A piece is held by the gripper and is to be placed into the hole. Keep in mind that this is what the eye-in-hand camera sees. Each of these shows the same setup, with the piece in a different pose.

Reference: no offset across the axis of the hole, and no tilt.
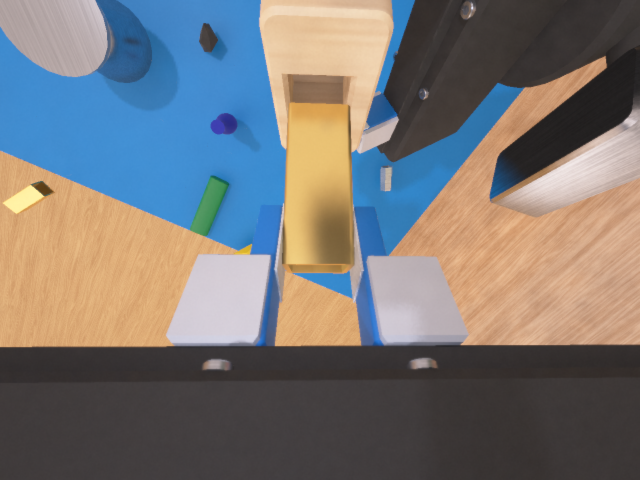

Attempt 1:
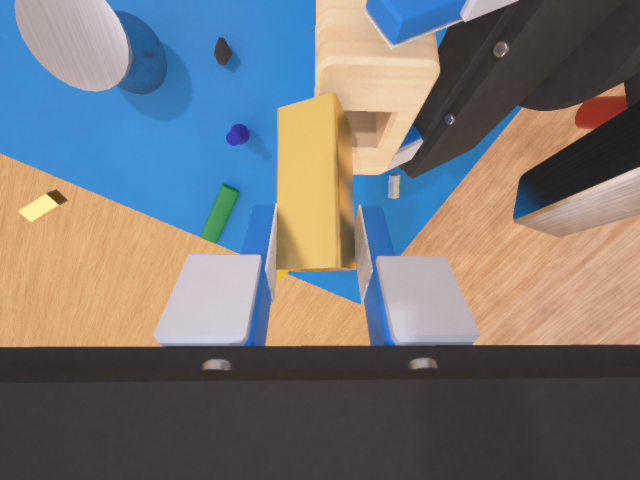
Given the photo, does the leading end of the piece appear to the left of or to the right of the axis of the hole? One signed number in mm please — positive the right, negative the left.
-14.6

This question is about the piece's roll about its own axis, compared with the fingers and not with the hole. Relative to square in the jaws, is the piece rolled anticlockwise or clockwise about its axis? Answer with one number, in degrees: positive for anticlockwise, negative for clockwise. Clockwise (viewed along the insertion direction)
23

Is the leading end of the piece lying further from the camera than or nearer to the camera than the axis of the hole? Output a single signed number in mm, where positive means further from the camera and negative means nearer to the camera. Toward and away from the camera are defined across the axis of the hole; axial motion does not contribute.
-11.3

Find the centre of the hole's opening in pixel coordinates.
x=357, y=134

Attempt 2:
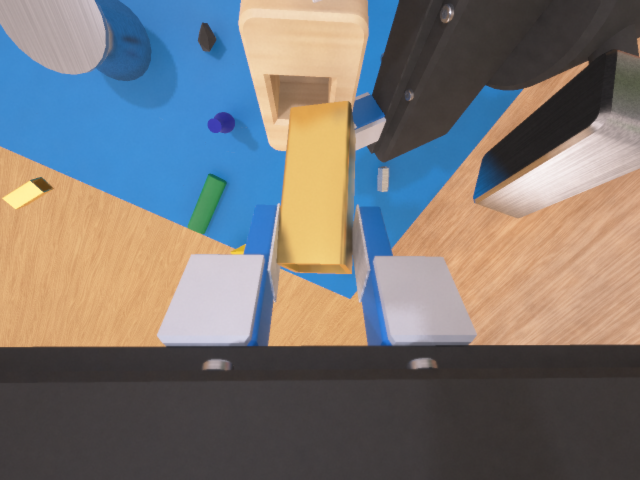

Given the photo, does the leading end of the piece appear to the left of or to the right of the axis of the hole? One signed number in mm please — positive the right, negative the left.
8.6

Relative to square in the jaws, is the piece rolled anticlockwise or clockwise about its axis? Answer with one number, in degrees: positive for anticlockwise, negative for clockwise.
15

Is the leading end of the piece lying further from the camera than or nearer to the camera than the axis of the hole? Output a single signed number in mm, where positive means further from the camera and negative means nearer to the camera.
-2.2

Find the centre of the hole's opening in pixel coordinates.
x=301, y=104

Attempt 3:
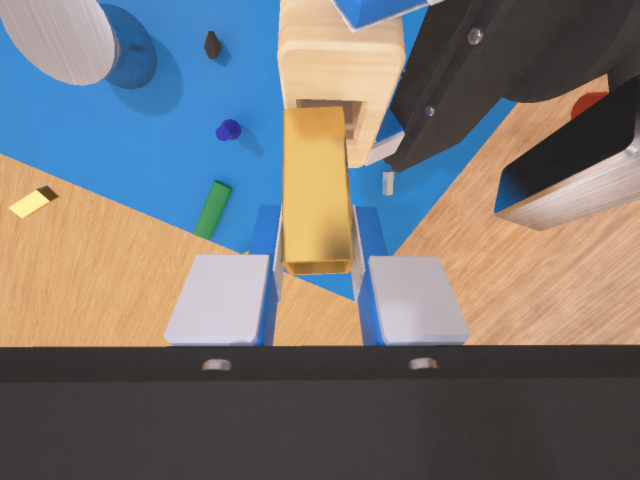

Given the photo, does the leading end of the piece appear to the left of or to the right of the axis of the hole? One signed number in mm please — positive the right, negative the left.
-5.6

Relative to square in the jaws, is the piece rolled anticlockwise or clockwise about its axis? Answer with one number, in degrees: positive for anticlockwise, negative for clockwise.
3

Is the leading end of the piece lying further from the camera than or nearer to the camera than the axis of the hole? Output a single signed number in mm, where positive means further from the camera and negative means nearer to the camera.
-2.0

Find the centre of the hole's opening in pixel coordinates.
x=329, y=125

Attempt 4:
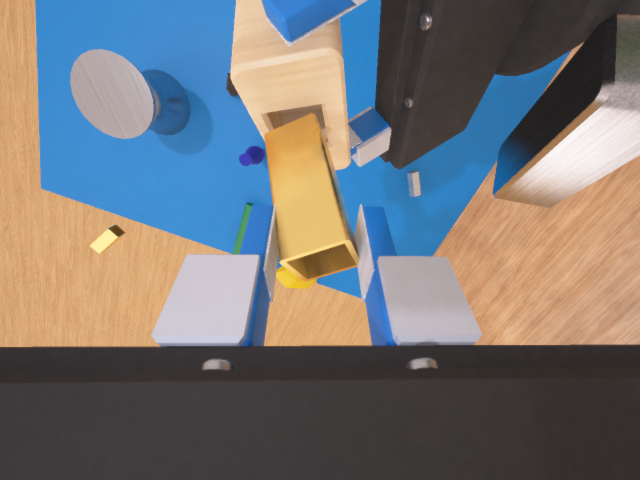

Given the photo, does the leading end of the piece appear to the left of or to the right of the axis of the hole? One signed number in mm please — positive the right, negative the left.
-0.5

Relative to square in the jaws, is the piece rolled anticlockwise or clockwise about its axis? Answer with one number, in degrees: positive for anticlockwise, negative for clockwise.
20

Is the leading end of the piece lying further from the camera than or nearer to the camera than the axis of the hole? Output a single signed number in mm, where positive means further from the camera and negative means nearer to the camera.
-2.1

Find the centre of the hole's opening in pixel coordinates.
x=300, y=131

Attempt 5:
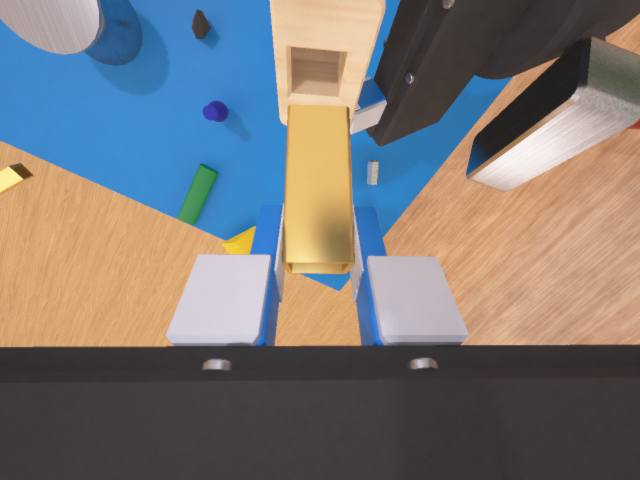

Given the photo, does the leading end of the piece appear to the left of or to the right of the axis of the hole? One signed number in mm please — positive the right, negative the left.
0.5

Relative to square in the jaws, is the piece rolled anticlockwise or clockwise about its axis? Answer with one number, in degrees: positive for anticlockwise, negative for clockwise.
0

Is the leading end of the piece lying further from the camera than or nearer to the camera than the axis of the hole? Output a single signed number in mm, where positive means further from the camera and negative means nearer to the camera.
-4.9

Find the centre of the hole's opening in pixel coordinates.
x=317, y=77

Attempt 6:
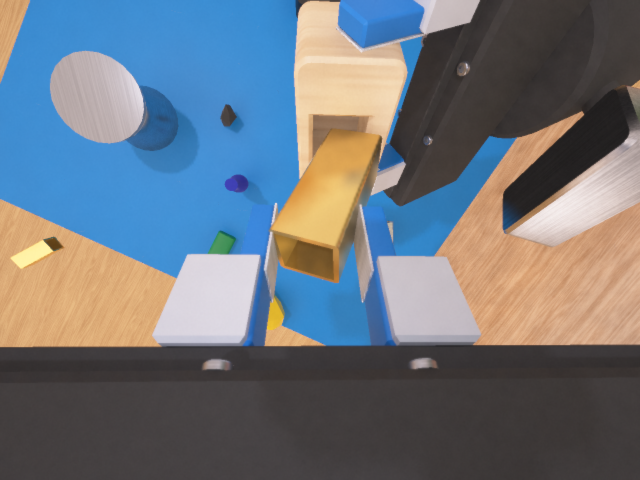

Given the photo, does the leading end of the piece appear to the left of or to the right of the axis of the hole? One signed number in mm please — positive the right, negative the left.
5.8

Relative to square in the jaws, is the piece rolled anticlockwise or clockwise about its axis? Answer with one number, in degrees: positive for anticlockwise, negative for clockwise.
6

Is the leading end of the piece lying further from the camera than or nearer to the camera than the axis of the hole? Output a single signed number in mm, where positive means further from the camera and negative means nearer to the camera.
2.6

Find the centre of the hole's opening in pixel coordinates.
x=338, y=142

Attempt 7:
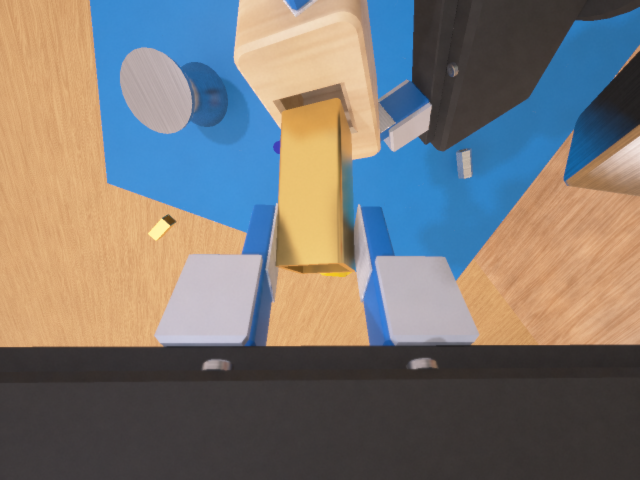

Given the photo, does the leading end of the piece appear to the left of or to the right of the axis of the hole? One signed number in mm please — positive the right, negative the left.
0.0

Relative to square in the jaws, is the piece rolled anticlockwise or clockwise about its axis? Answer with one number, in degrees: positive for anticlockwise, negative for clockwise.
20

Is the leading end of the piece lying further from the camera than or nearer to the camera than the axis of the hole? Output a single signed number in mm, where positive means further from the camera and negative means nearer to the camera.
0.0

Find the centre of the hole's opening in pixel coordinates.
x=318, y=117
